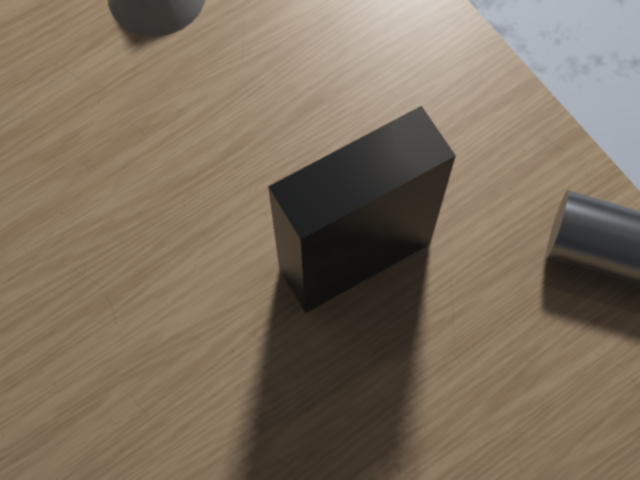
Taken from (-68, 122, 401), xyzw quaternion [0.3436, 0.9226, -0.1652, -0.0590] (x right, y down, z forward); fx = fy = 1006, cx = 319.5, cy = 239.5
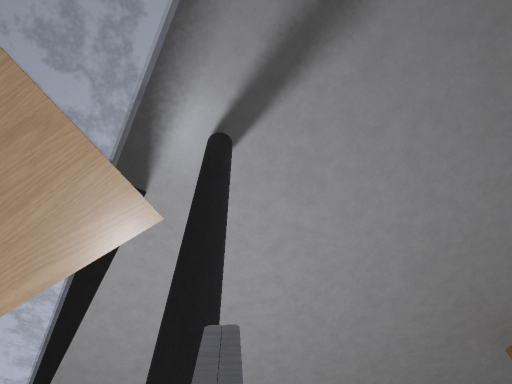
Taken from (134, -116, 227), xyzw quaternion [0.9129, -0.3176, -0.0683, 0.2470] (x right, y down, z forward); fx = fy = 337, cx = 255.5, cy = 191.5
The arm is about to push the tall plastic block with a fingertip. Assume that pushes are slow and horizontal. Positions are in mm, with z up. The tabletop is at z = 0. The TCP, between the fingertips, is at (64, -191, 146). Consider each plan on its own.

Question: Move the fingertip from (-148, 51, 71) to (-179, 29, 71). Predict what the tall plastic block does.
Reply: It starts to tip over.

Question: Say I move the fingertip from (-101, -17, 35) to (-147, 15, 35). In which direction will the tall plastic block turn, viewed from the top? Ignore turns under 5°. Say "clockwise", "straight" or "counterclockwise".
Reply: straight
